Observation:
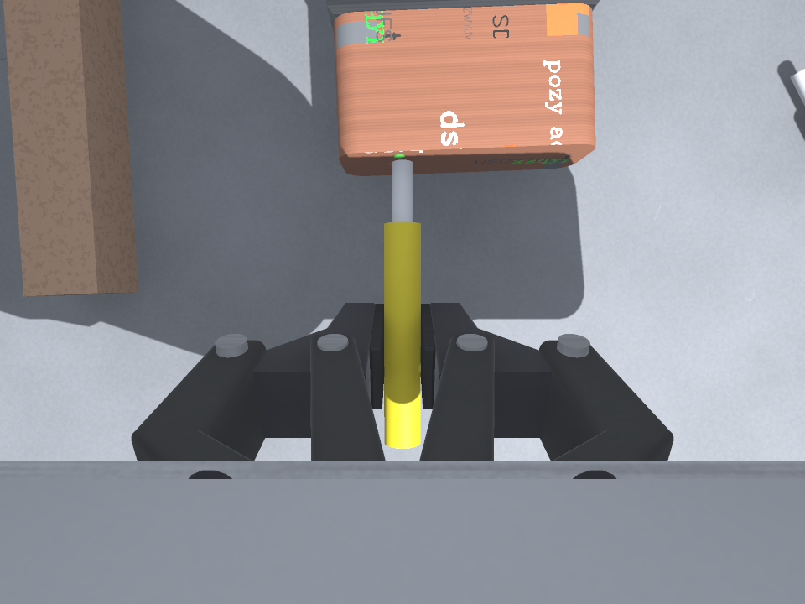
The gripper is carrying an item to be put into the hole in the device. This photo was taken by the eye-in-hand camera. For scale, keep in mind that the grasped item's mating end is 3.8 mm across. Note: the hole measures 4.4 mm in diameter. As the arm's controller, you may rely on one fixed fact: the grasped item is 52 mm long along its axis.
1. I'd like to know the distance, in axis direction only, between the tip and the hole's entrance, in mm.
0.9 mm

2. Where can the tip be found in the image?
(402, 162)

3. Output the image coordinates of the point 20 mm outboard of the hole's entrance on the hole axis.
(403, 267)

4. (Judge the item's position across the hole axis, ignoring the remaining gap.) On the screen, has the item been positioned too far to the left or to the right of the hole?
It has been positioned too far to the right.

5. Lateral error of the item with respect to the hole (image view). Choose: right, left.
Right

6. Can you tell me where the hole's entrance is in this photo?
(399, 162)

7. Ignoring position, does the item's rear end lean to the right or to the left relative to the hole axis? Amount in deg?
Left, 2°

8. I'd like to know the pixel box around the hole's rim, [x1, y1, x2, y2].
[387, 159, 410, 165]

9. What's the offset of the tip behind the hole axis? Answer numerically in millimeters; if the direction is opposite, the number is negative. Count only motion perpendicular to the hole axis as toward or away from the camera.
-3.6

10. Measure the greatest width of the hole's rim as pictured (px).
23 px

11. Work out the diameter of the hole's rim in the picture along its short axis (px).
6 px

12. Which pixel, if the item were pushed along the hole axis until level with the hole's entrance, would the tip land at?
(402, 157)
